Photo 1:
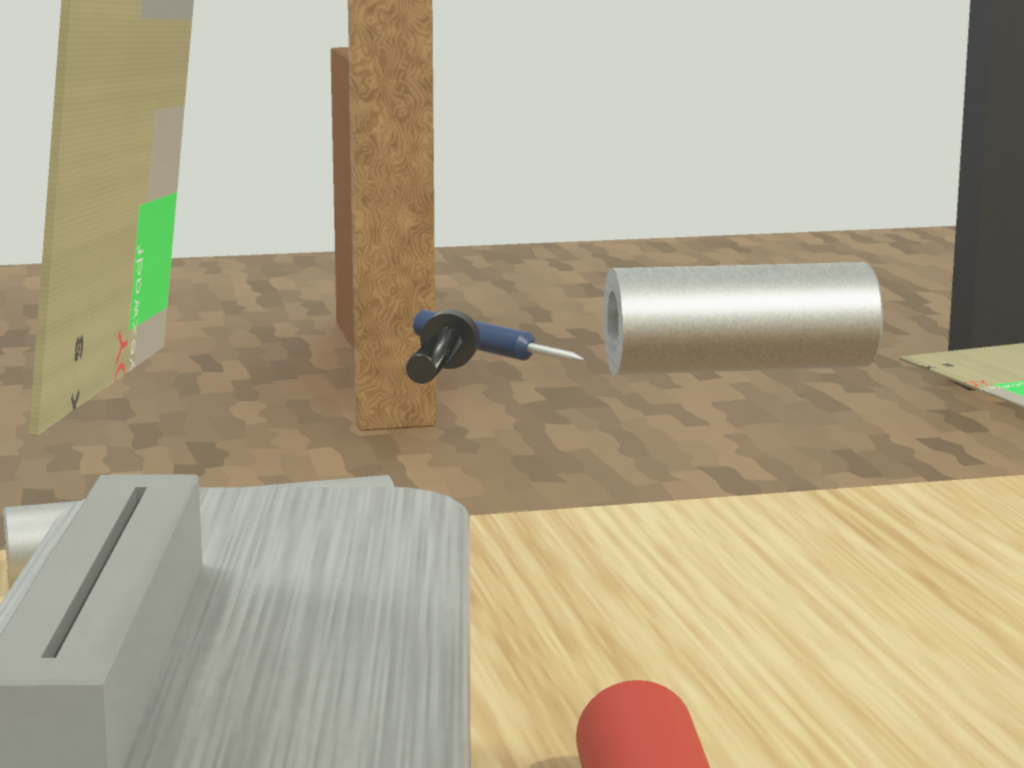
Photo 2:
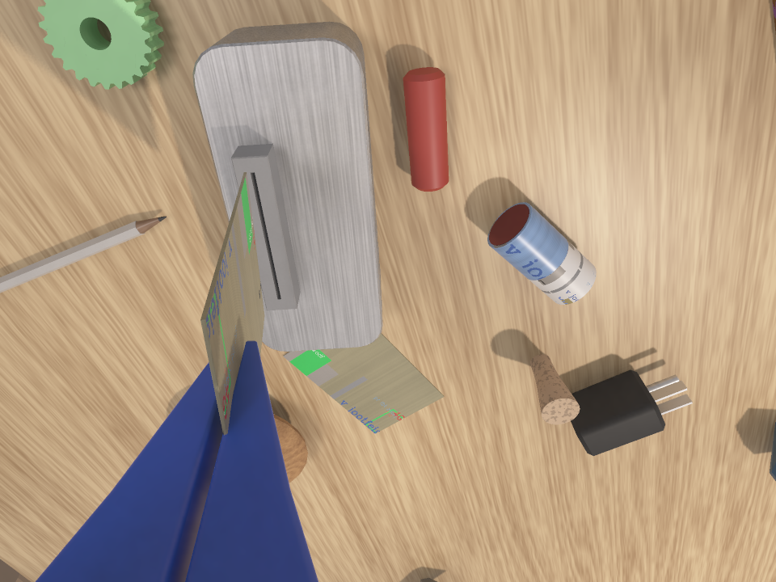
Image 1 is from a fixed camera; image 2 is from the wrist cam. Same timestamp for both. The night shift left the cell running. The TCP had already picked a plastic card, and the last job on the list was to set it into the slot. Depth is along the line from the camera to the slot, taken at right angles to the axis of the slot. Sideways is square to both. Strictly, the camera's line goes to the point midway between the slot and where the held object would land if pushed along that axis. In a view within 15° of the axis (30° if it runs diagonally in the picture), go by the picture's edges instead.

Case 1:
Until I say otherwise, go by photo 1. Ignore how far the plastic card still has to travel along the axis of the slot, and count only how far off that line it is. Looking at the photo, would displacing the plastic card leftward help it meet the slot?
Yes
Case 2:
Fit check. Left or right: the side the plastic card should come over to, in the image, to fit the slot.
Left
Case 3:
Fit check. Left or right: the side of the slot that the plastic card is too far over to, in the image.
Right
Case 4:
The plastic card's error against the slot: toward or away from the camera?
Away
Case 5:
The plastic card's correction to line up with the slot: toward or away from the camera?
Toward
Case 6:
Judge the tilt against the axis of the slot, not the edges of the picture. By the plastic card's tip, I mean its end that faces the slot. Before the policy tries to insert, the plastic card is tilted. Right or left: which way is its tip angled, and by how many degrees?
Left, 7 degrees
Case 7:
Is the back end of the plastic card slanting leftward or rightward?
It slants rightward.
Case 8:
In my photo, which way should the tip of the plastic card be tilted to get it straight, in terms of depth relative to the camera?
Away from the camera
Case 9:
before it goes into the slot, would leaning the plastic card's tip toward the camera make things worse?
yes
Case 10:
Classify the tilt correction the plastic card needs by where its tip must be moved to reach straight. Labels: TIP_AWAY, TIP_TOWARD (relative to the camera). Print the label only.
TIP_AWAY
